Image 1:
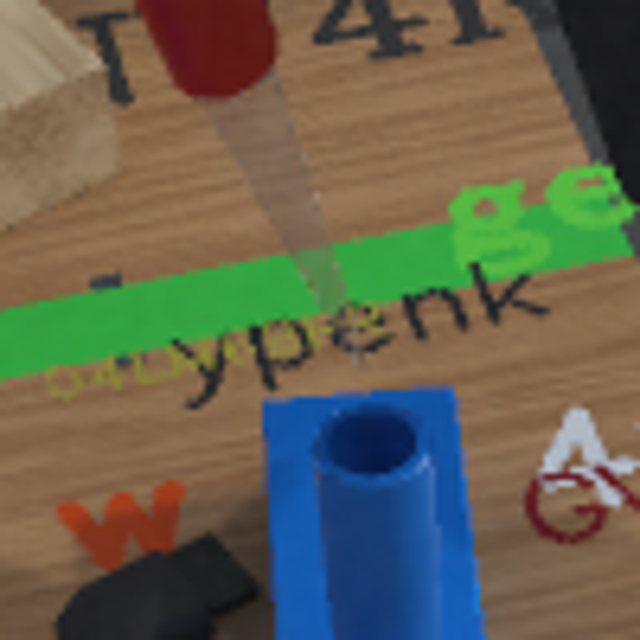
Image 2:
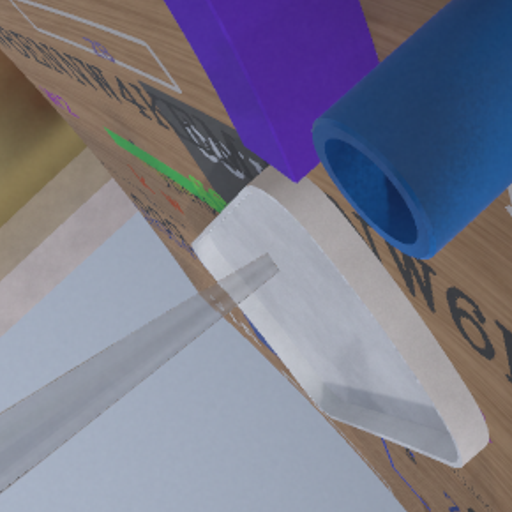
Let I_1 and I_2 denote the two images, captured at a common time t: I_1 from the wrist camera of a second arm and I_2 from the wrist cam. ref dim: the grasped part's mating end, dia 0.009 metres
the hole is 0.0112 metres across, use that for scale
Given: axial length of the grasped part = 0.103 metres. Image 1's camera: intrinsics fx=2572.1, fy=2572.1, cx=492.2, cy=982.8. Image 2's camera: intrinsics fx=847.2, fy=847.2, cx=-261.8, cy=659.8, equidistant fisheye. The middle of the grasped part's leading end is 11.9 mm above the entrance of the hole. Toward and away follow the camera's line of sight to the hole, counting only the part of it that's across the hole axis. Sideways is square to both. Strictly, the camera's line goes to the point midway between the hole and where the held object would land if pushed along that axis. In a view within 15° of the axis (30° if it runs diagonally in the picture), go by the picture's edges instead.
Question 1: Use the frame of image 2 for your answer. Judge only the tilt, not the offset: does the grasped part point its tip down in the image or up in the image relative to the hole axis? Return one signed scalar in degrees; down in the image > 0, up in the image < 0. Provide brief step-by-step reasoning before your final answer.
Tip at (273, 261)
20 mm back along its center line: (98, 383)
If it were straight, that would be at (106, 408)
The difference has a component of 25.0 px up in the image
At about 11.43 px/mm, that's 25.0 / 11.43 = 2.2 mm
Its tail end leans asin(2.2 / 20) = 6° that way, so its tip points down in the image
So: 6
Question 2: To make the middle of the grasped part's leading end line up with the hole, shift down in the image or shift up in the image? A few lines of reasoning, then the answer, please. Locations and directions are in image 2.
Tip at (273, 261), hole at (370, 191)
Gap along the axis ≈ 11.9 mm
Pushed straight in, it lands at (364, 180)
Its miss has a component of 12.3 px up in the image
Scale that way ≈ 12.15 px/mm
Offset = 12.3 / 12.15 = 1.0 mm
So: down
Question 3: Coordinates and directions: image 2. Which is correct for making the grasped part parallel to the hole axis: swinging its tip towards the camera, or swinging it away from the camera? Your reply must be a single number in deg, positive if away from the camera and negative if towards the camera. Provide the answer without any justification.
14
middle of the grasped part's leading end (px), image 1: (361, 363)
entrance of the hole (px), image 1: (371, 443)
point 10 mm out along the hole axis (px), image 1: (366, 381)
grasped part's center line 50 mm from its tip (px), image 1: (225, 59)
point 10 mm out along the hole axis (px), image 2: (294, 259)
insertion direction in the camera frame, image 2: [0.63, -0.56, -0.53]
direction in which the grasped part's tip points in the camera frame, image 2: [0.57, -0.38, -0.73]
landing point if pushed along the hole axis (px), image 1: (367, 436)
